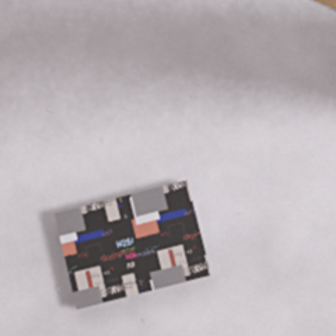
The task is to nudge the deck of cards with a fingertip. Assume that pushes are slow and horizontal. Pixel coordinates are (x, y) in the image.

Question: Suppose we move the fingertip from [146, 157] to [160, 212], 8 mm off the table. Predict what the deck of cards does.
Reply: It slides, and turns clockwise by about 15° (seen from above).
